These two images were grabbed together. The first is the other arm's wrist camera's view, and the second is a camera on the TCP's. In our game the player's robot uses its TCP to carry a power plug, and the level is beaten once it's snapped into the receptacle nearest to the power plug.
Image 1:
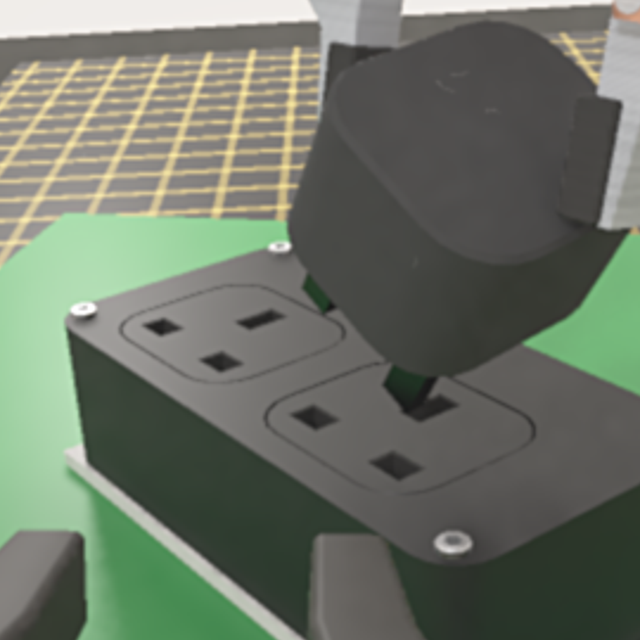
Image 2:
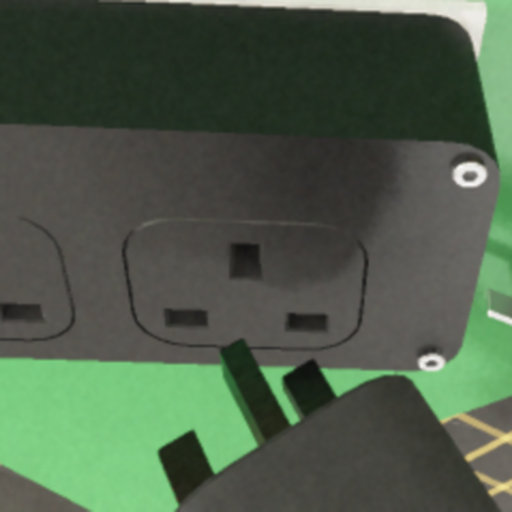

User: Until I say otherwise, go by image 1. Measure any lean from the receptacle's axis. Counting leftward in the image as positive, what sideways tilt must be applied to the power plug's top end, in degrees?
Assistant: 17°

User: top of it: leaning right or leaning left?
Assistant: right

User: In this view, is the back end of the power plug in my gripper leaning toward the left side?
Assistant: No

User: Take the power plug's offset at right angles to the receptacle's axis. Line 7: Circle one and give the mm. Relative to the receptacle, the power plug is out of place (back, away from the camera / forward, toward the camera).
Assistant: Back, away from the camera, 1.3 mm

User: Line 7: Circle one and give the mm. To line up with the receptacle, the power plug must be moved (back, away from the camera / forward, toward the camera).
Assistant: Forward, toward the camera, 1.3 mm

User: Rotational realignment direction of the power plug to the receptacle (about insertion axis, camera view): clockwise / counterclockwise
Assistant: clockwise

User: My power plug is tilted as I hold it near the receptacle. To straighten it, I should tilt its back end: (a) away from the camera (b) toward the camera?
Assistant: a

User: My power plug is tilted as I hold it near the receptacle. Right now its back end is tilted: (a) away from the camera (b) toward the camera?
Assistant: b

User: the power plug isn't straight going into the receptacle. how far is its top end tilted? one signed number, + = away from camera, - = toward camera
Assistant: -28°

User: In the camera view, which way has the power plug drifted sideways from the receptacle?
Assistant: To the right

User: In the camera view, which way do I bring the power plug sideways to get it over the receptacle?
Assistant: To the left

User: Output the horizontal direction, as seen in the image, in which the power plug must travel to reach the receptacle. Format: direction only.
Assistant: left
